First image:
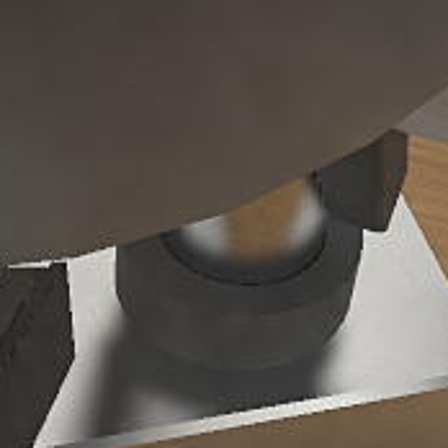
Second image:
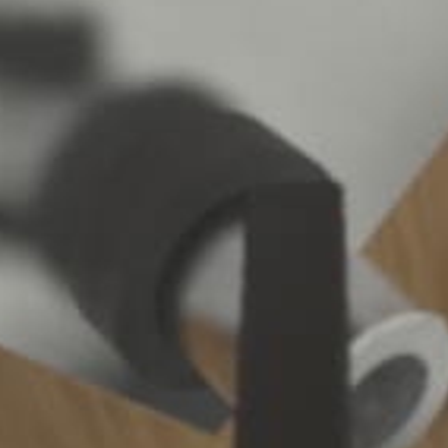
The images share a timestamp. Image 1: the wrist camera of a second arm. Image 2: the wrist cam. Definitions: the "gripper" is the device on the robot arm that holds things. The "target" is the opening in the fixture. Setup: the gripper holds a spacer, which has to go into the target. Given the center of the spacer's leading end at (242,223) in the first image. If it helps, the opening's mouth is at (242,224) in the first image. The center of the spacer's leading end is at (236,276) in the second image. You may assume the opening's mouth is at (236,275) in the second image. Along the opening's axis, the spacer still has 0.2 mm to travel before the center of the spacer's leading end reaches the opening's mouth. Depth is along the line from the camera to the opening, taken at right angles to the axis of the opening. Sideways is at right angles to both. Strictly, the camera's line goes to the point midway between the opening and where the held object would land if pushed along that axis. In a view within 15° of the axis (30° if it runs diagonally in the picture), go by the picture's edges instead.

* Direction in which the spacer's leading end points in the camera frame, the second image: [-0.61, -0.52, 0.60]
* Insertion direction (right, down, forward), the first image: [-0.18, 0.74, 0.65]
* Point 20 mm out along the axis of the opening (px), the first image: (257,121)
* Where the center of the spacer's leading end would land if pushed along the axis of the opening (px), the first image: (242,224)
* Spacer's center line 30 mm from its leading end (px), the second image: (381,404)
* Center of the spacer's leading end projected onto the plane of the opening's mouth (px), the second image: (235,275)
